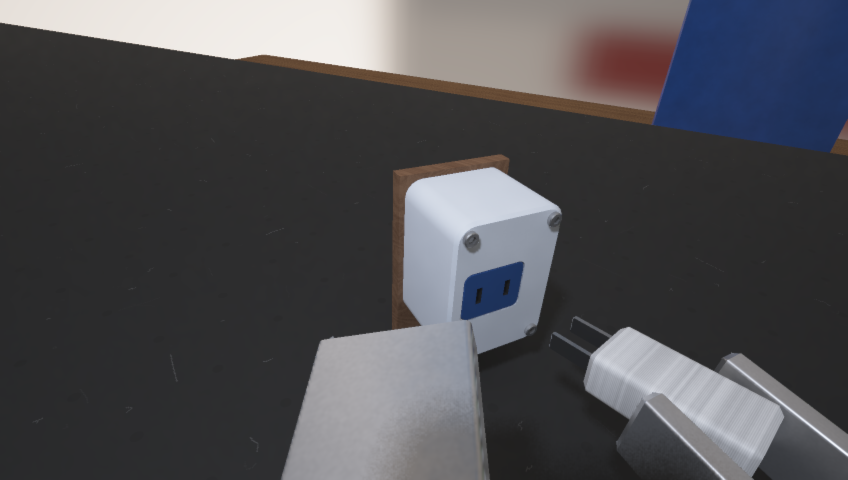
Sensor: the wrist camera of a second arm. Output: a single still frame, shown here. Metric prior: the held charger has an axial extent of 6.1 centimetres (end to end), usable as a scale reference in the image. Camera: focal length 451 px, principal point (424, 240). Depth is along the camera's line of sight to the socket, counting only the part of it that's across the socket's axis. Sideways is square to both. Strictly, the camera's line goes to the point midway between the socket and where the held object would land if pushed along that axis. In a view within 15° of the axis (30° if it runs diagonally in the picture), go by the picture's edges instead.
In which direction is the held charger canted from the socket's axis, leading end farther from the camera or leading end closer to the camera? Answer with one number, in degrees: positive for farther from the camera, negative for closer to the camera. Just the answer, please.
-8
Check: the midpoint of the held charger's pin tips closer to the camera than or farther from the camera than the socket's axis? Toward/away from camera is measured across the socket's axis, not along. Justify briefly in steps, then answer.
Leading end at (561, 331), socket at (492, 291)
Gap along the axis ≈ 27.4 mm
Pushed straight in, it lands at (513, 287)
Its miss has a component of 11.7 px farther from the camera
Scale that way ≈ 1.61 px/mm
Offset = 11.7 / 1.61 = 7.3 mm
So: Farther
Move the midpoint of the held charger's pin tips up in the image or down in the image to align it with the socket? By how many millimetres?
6.8 mm down
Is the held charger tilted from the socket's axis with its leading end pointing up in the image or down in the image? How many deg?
12° down
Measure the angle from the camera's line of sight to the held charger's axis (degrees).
70
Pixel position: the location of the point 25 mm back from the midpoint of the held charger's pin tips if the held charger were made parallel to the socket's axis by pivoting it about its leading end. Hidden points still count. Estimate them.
(618, 383)
